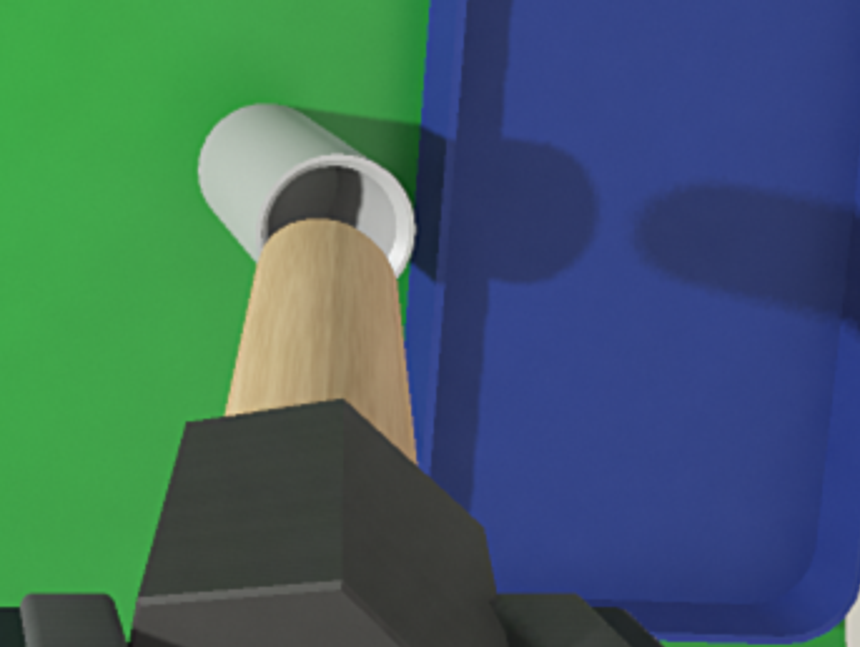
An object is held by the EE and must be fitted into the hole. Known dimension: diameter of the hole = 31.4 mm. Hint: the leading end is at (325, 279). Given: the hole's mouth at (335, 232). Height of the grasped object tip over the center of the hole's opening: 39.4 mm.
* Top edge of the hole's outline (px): (337, 168)
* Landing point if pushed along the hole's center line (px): (259, 210)
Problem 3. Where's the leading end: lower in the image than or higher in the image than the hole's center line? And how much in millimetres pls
Higher, 5.4 mm
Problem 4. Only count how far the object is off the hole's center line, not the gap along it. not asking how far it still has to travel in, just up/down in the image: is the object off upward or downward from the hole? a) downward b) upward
b
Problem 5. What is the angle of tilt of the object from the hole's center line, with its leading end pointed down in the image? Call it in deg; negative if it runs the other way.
0
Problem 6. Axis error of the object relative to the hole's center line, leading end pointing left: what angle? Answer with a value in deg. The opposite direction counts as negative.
-23
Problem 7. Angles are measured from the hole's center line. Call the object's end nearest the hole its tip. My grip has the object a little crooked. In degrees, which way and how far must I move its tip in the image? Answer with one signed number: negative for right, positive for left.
23°
